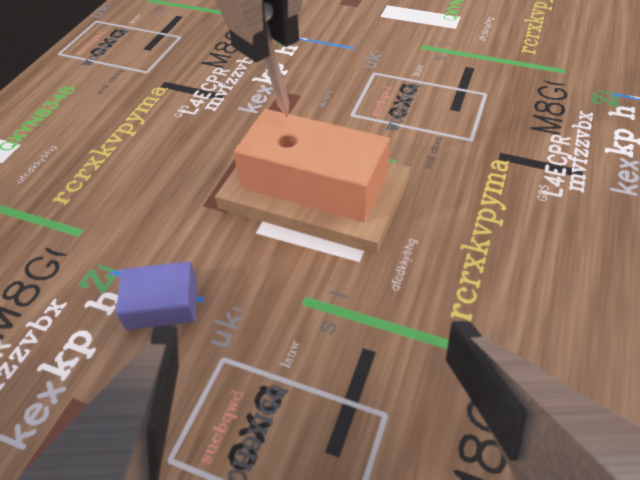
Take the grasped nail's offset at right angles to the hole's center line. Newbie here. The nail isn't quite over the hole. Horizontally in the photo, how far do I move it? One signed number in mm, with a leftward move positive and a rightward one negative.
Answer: +0.8 mm

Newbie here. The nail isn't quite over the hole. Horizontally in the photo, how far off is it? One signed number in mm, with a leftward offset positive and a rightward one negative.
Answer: -0.8 mm

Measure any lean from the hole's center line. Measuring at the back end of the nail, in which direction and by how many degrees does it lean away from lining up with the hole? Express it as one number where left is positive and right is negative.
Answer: +7°

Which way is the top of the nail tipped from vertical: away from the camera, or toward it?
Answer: toward

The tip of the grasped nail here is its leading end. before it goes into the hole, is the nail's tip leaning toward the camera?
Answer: no
